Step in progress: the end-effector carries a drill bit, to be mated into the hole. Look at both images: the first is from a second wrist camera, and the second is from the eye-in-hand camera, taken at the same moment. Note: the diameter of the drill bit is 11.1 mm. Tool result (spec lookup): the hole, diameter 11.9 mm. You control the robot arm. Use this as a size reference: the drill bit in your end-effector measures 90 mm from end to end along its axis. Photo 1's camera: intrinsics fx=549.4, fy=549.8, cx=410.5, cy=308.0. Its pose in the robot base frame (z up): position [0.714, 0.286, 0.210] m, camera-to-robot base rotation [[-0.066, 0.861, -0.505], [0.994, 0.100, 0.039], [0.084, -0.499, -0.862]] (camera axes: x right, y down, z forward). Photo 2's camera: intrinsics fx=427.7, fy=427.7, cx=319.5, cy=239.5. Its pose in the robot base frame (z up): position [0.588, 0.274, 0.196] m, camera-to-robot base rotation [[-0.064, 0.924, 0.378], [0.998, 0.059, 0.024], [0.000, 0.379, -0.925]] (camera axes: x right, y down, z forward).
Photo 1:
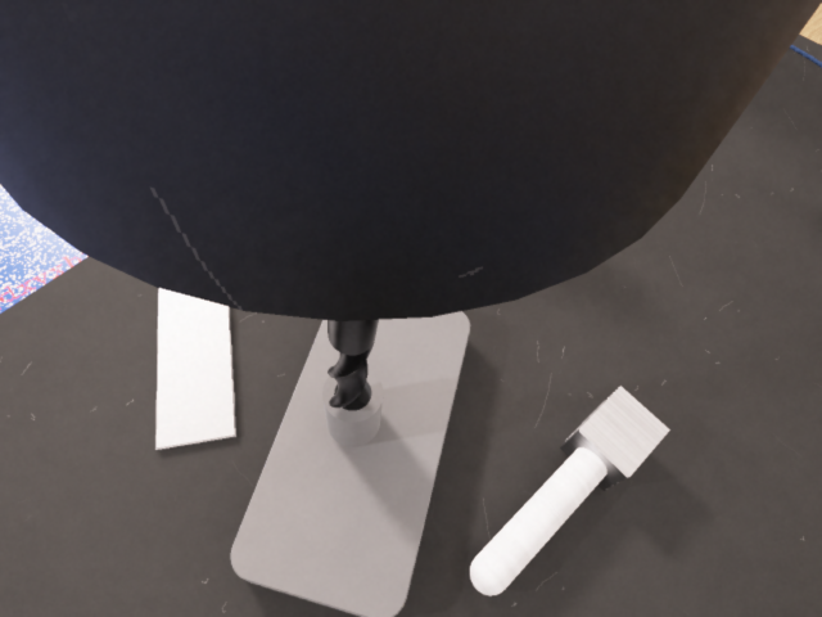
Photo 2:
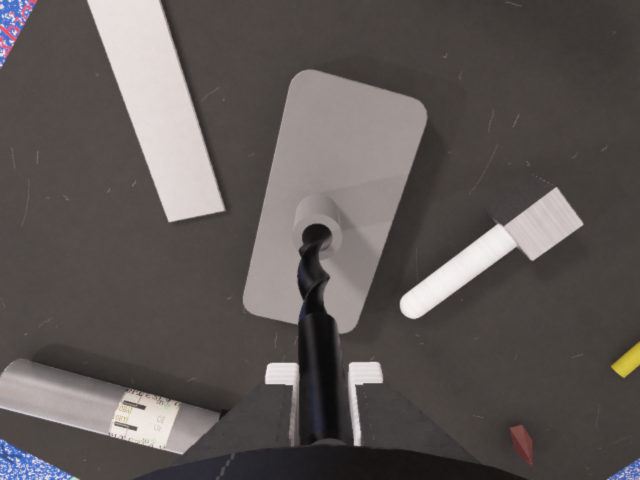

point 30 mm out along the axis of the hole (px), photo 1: [352, 352]
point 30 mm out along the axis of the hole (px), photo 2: [316, 272]
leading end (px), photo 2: [311, 246]
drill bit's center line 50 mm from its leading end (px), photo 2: [317, 327]
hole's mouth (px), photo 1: [353, 393]

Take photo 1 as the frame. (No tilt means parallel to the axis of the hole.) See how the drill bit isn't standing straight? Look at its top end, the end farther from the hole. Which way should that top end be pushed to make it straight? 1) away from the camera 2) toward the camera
1

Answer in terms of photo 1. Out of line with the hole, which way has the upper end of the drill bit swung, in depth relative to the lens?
Toward the lens

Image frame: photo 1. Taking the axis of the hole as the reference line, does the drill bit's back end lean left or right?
right

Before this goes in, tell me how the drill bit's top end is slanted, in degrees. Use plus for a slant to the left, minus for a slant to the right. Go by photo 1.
-3°

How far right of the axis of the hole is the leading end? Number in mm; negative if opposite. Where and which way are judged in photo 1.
-2

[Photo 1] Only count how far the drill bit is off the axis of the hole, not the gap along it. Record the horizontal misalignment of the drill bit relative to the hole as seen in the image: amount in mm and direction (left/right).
2 mm left
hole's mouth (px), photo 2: [317, 237]
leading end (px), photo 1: [345, 396]

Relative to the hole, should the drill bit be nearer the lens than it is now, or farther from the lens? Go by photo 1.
Farther
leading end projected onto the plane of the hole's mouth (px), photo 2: [311, 243]
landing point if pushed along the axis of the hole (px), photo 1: [345, 399]

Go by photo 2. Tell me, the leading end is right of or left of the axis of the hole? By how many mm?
left, 2 mm

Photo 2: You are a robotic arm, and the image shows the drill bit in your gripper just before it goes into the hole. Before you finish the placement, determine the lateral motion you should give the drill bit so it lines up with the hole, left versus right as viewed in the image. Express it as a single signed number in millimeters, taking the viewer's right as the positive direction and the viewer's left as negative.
+2 mm
